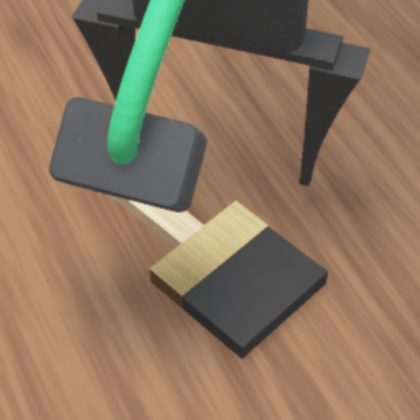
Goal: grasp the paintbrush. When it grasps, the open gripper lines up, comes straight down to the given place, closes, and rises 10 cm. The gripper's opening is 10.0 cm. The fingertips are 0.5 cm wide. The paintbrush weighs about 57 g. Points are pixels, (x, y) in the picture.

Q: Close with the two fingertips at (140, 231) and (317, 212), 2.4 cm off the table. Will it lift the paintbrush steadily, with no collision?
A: No.
